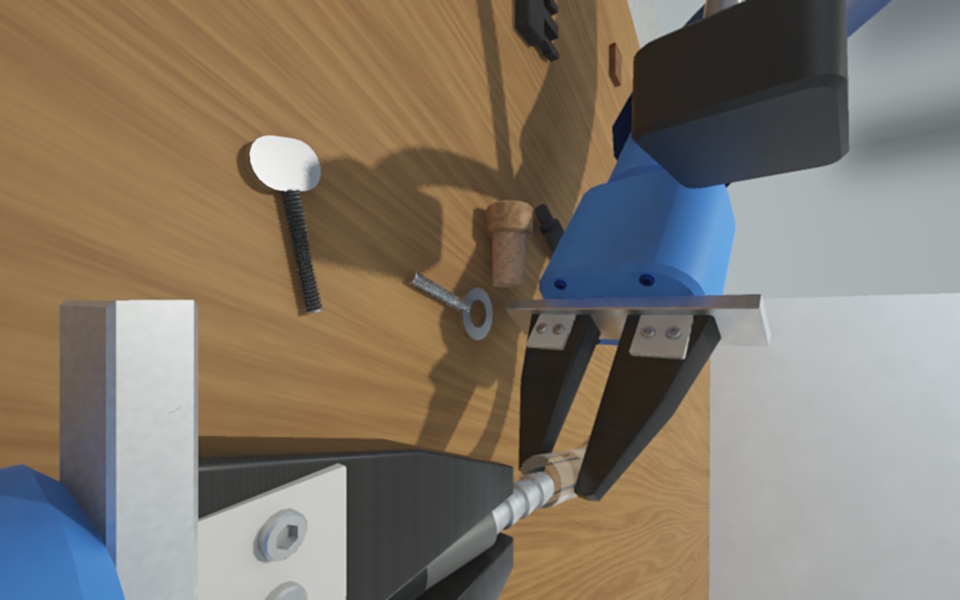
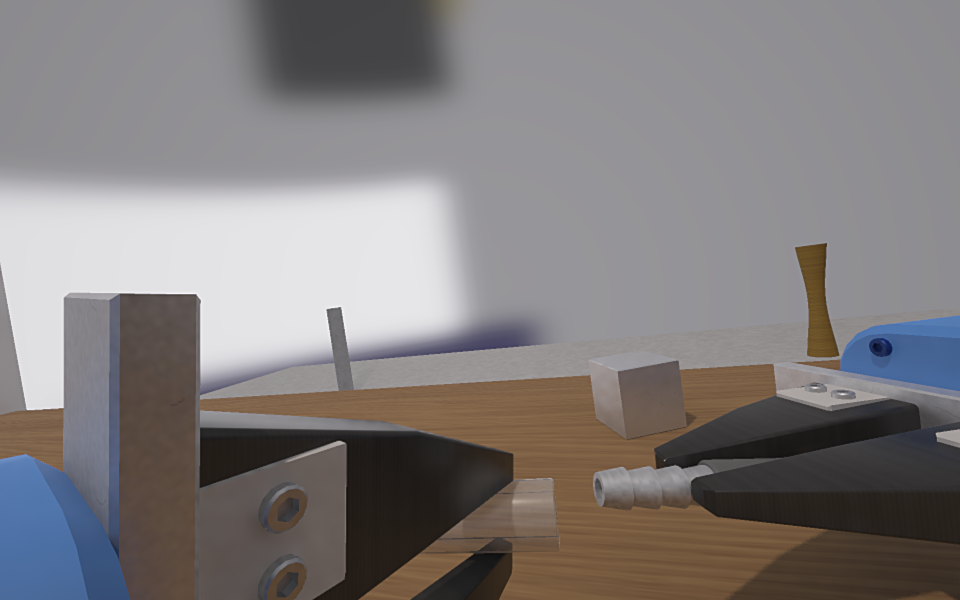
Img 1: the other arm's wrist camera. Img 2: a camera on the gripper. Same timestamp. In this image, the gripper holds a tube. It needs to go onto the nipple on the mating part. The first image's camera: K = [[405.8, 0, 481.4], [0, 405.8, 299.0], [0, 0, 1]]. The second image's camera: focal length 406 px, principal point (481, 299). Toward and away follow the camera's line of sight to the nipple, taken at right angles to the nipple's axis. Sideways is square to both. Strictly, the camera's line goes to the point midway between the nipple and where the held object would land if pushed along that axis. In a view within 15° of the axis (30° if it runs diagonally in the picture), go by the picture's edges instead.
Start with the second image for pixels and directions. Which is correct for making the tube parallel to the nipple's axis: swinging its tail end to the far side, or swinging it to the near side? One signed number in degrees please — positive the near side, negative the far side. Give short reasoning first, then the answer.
If it were straight, the tube would be seen about 76° from end-on
It's seen about 91° from end-on
Its tail end leans 91 - 76 = 15° to the far side, so its leading end points to the near side
Answer: 15
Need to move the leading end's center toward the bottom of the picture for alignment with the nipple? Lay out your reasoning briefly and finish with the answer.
Leading end at (556, 513), nipple at (598, 489)
Gap along the axis ≈ 7.9 mm
Pushed straight on, it lands at (592, 512)
Its miss has a component of 23.1 px toward the bottom of the picture
Scale that way ≈ 5.27 px/mm
Offset = 23.1 / 5.27 = 4.4 mm
Answer: No
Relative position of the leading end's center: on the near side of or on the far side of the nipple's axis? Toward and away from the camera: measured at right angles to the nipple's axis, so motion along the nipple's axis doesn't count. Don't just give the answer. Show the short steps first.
The second image: leading end at (556, 513), nipple at (598, 489)
The first image: leading end at (539, 481), nipple at (543, 484)
Let g be the gap along the axis, d the offset away from the second image's camera, and s the offset downward in the second image
s ≈ 4.4 mm
In the second image it looks 9.5 mm out along the axis: 0.95 g + 0.33 d - 0.01 s = 9.5
In the first image it looks -0.5 mm out along the axis: 0.66 g - 0.68 d - 0.32 s = -0.5
Solving: g = 7.9 mm, d = 6.3 mm
Answer: Far side
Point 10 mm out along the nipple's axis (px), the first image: (564, 472)
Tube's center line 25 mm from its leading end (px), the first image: (574, 471)
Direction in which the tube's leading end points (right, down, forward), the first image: [-0.58, -0.22, -0.79]
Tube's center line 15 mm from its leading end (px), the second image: (488, 515)
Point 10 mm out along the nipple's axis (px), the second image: (551, 490)
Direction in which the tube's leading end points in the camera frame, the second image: [0.98, -0.11, -0.15]
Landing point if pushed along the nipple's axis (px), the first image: (522, 490)
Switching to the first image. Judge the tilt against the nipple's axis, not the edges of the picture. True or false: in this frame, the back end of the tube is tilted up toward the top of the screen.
False
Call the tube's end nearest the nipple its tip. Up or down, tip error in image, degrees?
Up 6°
